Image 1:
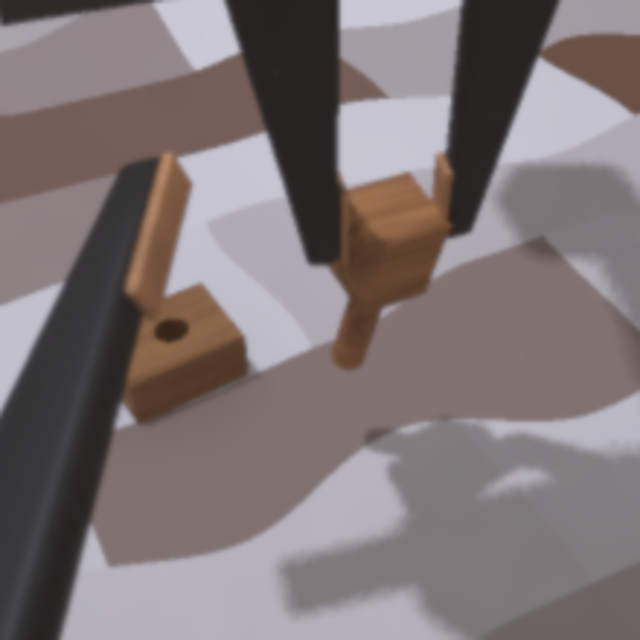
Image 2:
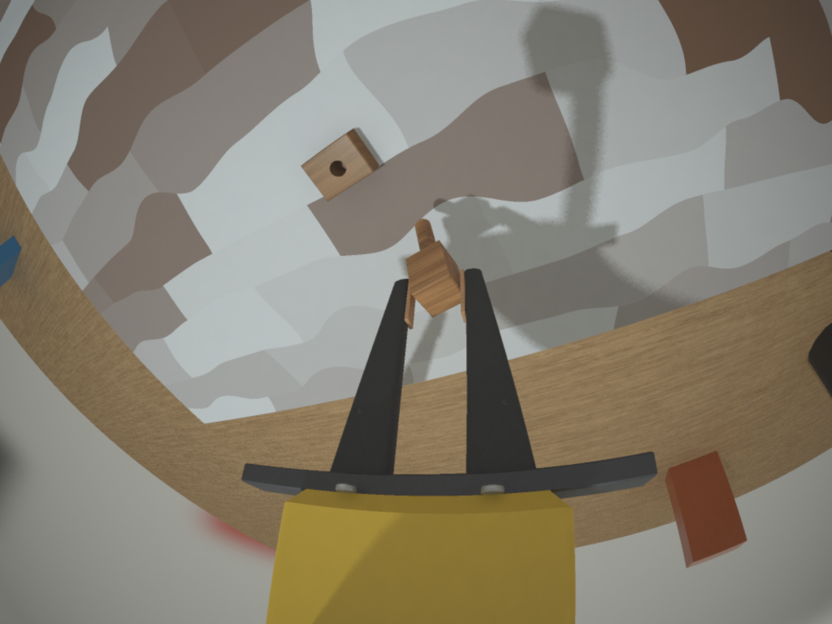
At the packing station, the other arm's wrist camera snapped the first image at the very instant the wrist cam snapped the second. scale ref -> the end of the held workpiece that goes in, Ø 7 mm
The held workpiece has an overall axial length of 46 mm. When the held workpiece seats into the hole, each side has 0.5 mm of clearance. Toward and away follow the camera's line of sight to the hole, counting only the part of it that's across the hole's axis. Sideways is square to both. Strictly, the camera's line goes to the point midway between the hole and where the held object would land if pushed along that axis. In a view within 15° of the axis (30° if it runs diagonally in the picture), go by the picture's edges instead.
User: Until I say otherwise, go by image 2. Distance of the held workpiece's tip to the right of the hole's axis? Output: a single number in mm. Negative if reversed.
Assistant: 44.7
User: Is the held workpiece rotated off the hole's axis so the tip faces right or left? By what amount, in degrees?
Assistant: Left, 15°
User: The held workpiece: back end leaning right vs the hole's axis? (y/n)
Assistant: Yes
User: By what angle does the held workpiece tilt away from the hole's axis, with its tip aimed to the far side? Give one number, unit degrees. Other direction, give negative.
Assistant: -1
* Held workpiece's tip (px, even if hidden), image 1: [346, 358]
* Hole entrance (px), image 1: [171, 330]
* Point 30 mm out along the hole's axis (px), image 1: [155, 225]
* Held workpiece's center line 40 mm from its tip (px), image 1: [390, 227]
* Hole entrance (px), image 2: [337, 168]
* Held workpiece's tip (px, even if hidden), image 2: [422, 224]
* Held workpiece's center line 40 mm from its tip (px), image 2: [437, 286]
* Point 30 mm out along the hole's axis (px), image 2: [315, 190]
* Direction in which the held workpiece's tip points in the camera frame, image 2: [-0.12, -0.71, 0.69]
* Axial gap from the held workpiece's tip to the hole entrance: 12.2 mm
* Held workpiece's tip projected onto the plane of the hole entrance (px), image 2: [424, 214]
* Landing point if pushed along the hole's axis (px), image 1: [347, 399]
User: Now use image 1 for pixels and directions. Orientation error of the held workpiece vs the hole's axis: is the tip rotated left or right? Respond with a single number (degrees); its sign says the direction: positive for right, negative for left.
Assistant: -11
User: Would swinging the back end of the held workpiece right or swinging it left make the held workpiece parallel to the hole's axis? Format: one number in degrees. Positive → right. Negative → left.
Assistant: -11
